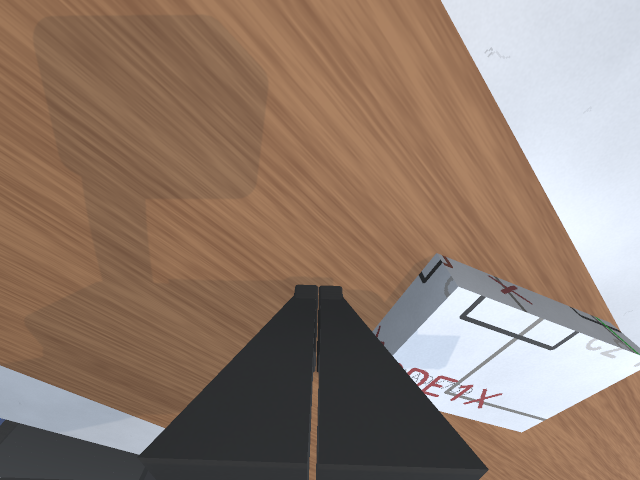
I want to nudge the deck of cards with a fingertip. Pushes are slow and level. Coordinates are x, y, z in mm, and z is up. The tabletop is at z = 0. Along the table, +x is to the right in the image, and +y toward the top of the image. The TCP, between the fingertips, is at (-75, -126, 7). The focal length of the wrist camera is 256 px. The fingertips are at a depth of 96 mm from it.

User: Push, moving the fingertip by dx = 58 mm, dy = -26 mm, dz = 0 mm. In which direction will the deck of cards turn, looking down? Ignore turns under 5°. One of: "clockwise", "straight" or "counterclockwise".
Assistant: straight

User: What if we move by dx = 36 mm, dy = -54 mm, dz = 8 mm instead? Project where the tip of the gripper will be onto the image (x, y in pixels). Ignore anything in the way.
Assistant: (396, 396)
